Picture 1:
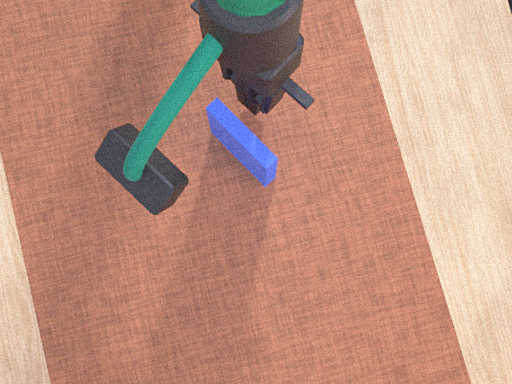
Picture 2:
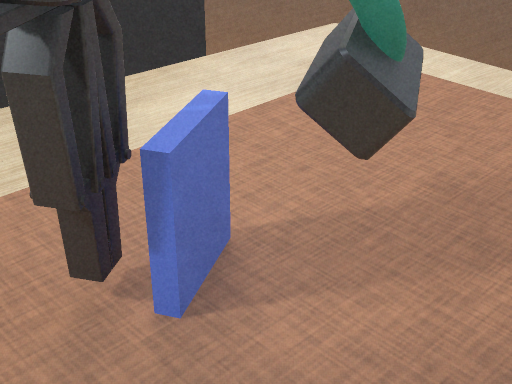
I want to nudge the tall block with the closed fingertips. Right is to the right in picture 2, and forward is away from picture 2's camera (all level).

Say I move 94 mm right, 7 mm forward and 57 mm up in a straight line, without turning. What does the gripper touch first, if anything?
The tall block
